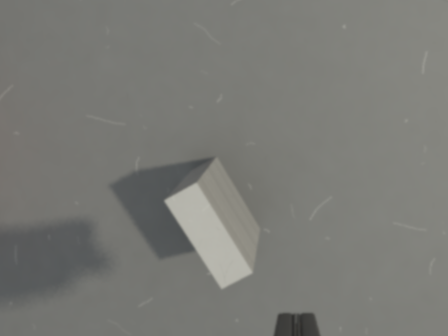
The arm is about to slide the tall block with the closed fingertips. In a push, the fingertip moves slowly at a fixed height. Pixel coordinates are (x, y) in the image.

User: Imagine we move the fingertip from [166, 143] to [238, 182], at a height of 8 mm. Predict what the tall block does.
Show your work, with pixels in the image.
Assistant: In the image, it goes mostly right.
The center of mass is at [219, 216]. Projected to the push's height, it's at [225, 203].
The push's line passes above the center of mass.
Pushing right, above the center of mass, turns it clockwise.
Answer: It slides, and turns clockwise by about 55° (seen from above).
